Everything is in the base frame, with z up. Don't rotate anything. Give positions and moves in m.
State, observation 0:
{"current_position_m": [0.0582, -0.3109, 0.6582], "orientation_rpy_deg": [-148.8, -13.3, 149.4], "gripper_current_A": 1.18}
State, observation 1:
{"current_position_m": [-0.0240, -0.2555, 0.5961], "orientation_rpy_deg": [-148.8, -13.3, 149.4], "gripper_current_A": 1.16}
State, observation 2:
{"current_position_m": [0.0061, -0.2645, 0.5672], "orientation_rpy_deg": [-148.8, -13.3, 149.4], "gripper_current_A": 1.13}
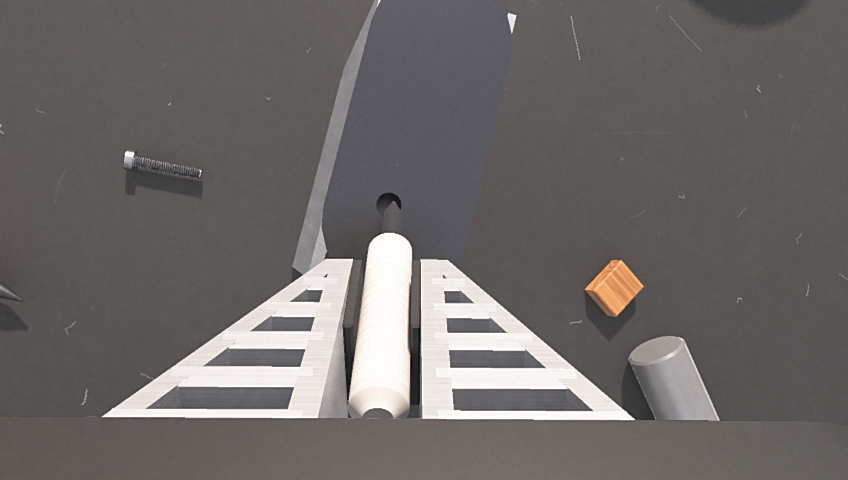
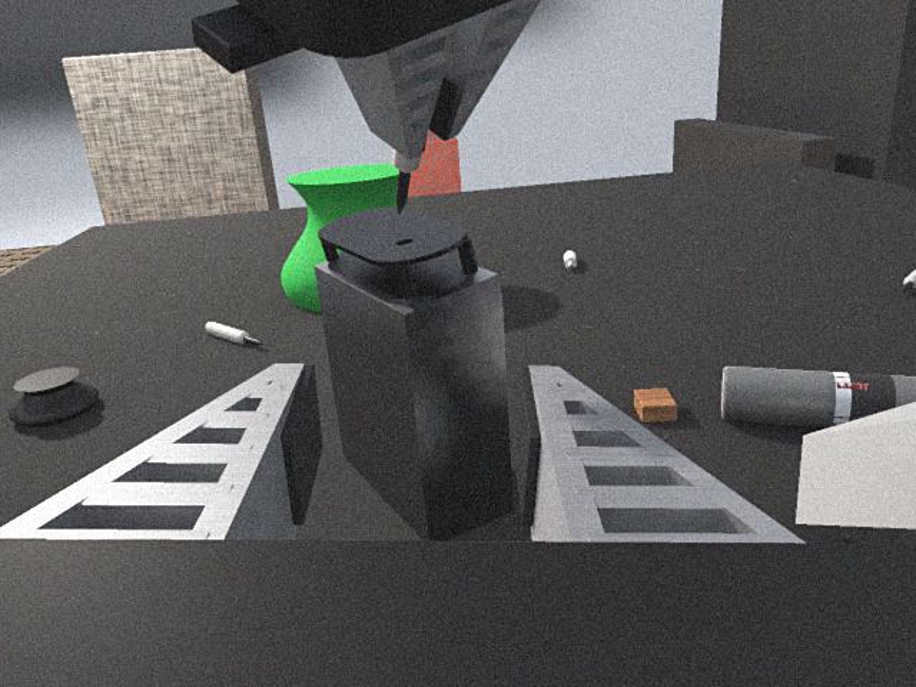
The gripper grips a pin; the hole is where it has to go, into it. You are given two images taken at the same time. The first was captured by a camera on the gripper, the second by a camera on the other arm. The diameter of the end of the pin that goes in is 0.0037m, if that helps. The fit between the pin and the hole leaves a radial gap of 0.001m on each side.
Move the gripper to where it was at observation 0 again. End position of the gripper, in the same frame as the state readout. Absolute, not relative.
[0.0582, -0.3109, 0.6582]
